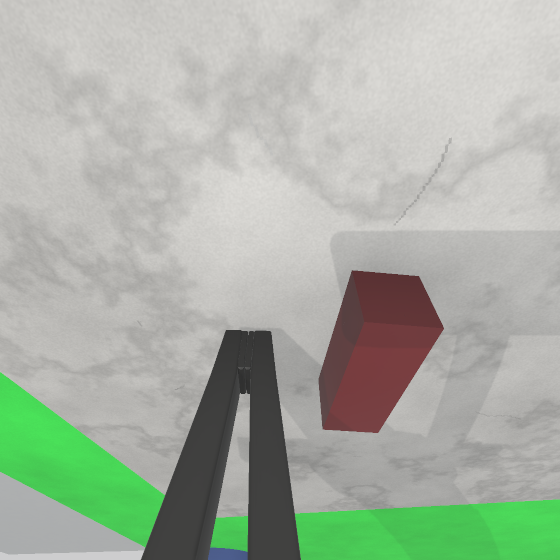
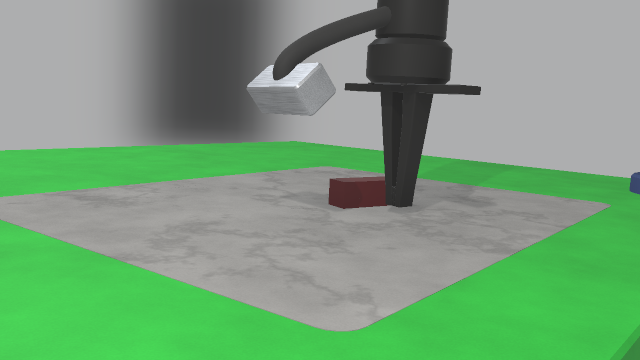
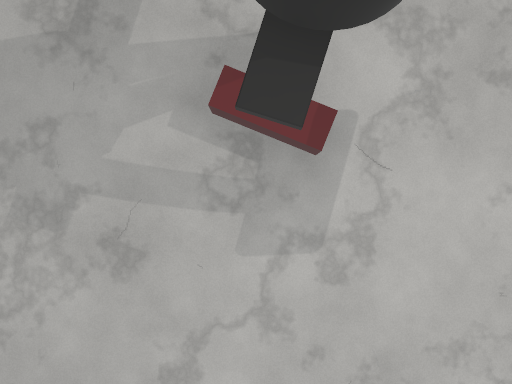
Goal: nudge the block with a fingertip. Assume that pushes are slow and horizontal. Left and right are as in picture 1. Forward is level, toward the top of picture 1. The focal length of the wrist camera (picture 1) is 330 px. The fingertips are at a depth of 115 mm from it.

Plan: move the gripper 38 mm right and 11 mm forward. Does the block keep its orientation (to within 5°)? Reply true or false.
false

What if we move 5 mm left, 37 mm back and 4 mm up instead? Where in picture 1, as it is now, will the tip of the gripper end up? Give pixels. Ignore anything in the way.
(241, 409)
